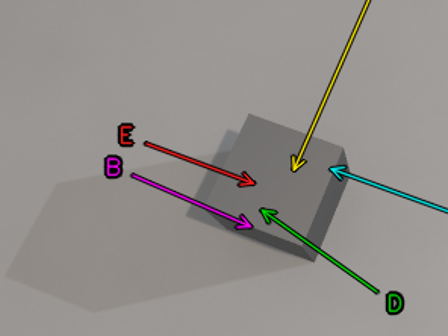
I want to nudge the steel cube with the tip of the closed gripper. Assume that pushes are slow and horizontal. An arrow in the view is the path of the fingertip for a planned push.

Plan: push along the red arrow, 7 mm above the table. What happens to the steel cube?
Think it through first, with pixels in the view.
The push goes from (146, 143) to (253, 183).
In the view, it goes mostly right.
The center of mass is at (282, 190). Projected to the push's height, it's at (285, 194).
The push's line passes through the center of mass.
Pushing right, through the center of mass, slides it with almost no turn.
Answer: It slides along with almost no turn.
